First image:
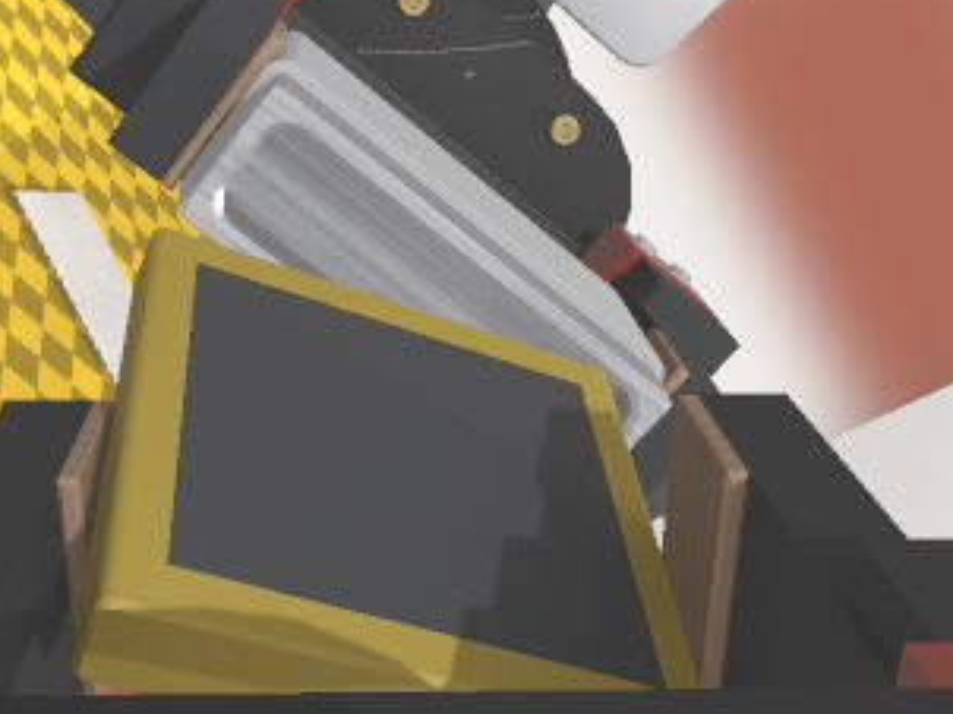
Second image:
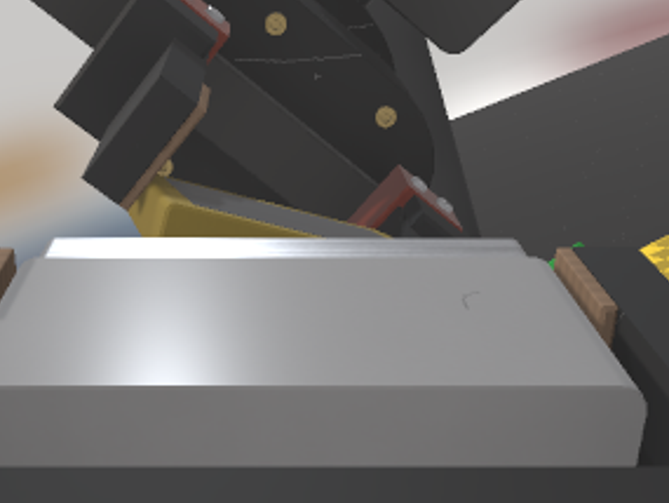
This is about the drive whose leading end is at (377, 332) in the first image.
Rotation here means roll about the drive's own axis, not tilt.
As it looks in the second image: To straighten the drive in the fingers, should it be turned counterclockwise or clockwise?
clockwise

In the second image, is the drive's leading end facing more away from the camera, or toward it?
toward

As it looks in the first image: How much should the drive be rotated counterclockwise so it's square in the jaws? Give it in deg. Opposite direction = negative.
23
